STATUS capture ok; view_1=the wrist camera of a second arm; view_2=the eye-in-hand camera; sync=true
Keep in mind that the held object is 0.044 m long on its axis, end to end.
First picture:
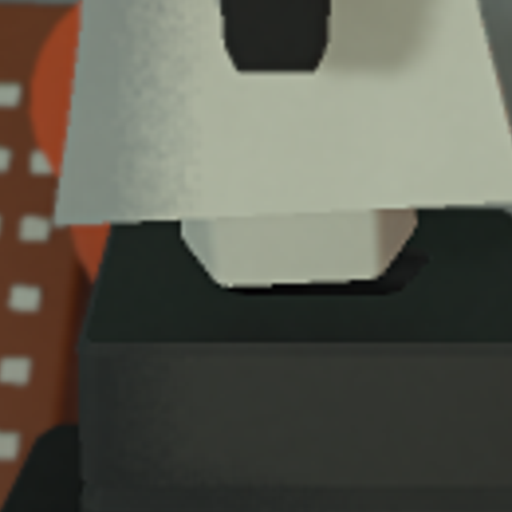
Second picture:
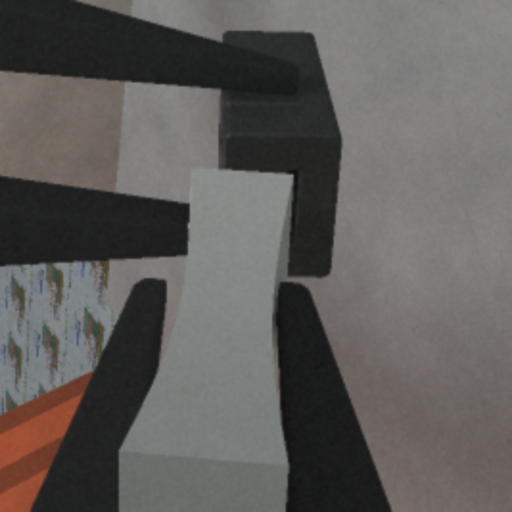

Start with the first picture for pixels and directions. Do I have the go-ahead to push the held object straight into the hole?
Not yet. Tilt the held object's back end 3 degrees right and 6 degrees to the far side, pivoting on its tip. Move the held object 0.8 mm right and 4.9 mm to the far side. Then slide it straight in.
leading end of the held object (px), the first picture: (299, 258)
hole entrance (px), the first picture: (315, 270)
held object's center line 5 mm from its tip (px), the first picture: (293, 162)
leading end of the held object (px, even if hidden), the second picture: (242, 219)
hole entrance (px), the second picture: (279, 209)
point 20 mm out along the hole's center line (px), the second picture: (293, 328)
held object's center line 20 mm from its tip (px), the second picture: (228, 335)
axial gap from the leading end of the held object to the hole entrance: 3.1 mm
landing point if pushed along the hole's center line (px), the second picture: (241, 203)
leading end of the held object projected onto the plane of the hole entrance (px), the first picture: (299, 319)
